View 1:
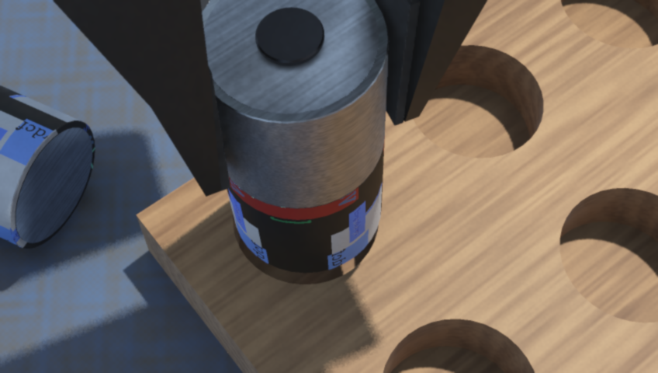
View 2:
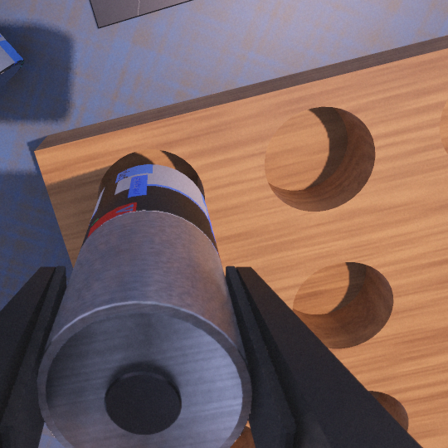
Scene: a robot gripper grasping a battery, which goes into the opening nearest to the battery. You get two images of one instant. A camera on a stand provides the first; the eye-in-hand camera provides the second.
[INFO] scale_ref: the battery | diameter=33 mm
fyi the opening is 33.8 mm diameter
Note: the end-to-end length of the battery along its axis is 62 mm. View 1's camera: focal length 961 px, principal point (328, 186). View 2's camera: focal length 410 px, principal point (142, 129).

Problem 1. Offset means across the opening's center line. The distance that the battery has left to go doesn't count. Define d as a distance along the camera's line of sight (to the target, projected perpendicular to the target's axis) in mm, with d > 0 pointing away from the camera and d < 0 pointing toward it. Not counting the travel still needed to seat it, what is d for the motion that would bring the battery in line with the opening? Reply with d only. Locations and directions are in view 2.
-1

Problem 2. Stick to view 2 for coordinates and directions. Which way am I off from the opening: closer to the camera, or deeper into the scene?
Deeper into the scene.

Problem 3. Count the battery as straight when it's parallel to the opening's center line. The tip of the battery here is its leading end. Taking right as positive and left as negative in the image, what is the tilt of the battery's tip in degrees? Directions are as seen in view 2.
2°

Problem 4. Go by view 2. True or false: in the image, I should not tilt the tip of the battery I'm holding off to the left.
False

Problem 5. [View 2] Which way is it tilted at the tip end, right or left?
right
